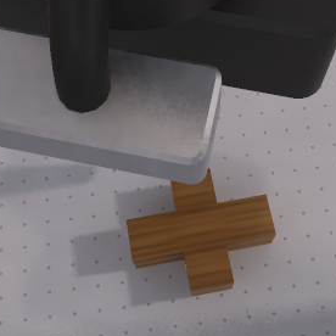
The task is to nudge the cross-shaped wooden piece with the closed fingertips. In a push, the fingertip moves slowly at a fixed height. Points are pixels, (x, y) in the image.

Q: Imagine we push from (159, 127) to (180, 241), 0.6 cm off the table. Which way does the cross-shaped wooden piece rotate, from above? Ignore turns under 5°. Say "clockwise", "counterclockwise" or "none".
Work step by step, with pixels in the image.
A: In the image, it goes mostly down.
The center of mass is at (200, 231).
The push's line passes left of the center of mass.
Pushing down, left of the center of mass, turns it counterclockwise.
Answer: counterclockwise
